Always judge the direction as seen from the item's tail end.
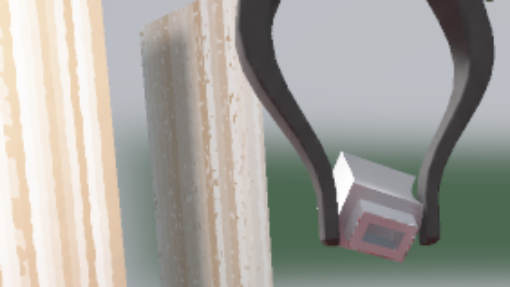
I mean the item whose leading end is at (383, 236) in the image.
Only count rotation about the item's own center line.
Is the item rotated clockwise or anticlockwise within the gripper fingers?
anticlockwise
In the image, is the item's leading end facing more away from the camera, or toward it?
toward
